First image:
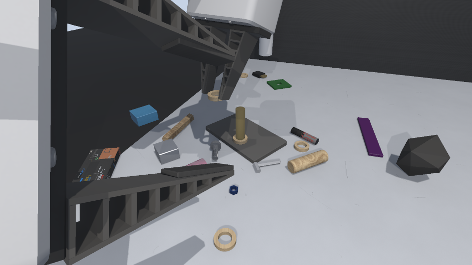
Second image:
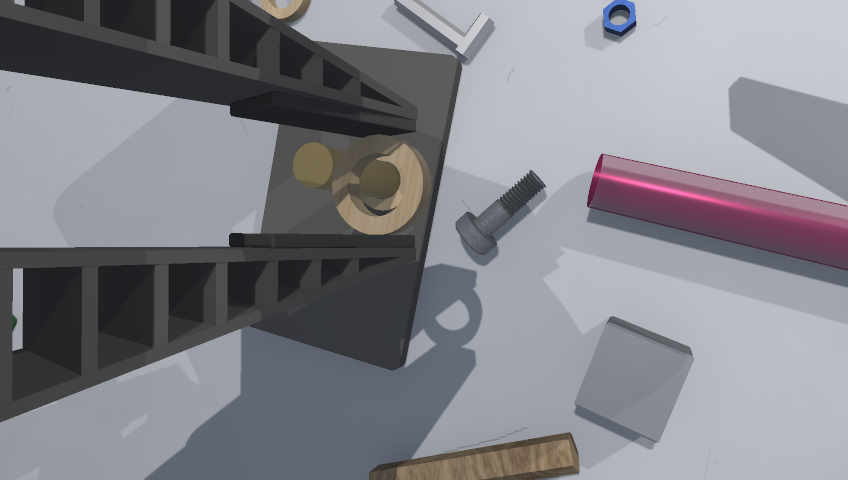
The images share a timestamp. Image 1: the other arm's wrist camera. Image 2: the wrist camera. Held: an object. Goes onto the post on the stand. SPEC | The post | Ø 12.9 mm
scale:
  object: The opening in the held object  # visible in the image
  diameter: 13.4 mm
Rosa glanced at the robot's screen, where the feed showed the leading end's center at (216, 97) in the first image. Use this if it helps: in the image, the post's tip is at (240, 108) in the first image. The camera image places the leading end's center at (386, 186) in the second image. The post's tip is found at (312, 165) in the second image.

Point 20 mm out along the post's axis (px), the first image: (240, 95)
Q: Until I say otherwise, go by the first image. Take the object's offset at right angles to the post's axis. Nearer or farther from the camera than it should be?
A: nearer
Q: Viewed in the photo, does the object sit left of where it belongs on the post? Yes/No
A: Yes
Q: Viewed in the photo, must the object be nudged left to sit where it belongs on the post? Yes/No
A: No
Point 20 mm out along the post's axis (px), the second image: (270, 156)
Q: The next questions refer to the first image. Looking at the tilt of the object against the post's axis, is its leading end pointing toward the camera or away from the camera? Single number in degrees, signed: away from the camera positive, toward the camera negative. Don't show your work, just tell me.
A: 0
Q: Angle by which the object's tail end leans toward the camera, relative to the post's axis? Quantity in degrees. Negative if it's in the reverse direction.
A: 0
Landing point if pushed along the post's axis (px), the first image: (217, 117)
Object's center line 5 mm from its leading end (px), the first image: (216, 93)
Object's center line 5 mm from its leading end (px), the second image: (376, 184)
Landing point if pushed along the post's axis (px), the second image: (429, 194)
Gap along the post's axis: 27 mm
